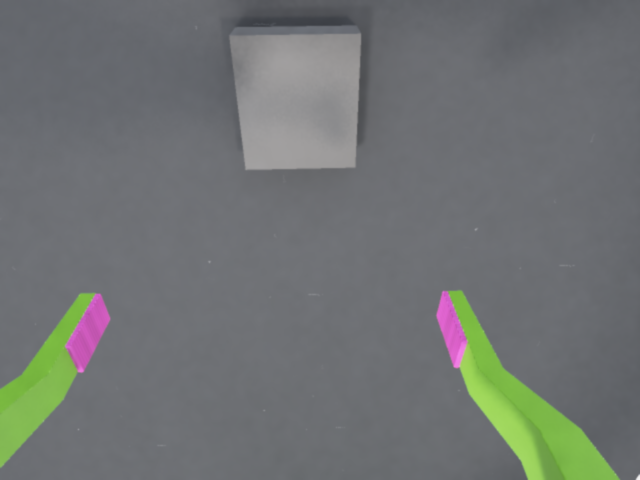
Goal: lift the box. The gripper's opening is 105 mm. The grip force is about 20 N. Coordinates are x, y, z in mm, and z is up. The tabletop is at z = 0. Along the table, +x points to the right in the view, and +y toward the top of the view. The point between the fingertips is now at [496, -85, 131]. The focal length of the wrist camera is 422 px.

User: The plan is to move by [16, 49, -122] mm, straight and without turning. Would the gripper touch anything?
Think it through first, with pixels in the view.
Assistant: Path of the gripper's tip: [274, 304] to [317, 51]
Height above the table: 131 mm to 9 mm
Nothing is in the way.
Answer: No

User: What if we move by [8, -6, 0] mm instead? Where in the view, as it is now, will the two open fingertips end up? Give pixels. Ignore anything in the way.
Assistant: [137, 319] and [461, 316]

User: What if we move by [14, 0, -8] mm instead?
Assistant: [158, 287] and [473, 285]

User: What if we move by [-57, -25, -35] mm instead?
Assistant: [15, 292] and [271, 290]

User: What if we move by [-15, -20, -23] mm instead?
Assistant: [103, 301] and [376, 299]
